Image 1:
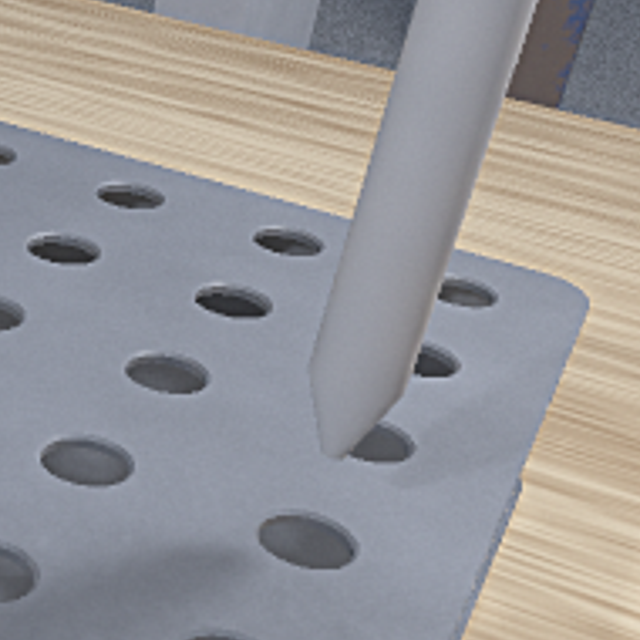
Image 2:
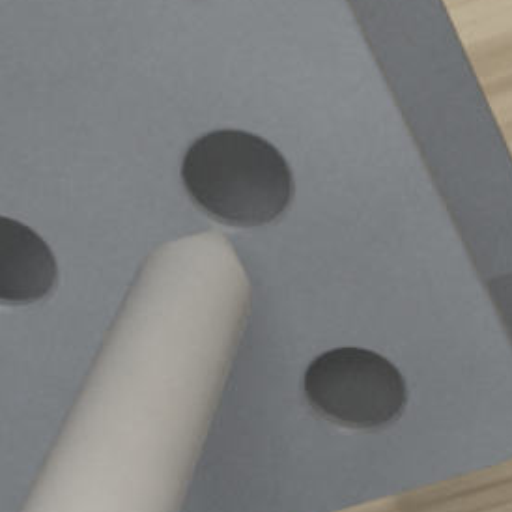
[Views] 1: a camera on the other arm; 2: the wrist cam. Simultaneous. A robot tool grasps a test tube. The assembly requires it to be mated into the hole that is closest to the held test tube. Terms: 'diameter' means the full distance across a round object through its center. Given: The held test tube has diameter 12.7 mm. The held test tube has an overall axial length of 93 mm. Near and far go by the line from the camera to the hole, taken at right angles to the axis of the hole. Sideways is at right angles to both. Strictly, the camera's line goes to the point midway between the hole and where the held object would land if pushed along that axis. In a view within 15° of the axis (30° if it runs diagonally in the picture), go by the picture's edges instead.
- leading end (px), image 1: (332, 453)
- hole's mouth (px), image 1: (306, 538)
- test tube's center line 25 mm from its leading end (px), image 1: (386, 283)
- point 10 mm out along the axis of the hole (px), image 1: (323, 478)
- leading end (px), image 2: (214, 241)
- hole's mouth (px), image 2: (235, 182)
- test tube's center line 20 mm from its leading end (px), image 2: (176, 333)
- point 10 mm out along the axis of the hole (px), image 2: (219, 224)
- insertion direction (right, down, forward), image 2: [0.03, -0.58, 0.81]
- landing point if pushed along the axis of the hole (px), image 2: (237, 182)
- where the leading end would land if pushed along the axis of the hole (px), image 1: (308, 539)
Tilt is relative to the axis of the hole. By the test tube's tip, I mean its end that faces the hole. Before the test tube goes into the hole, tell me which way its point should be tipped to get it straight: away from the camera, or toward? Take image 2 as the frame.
Toward
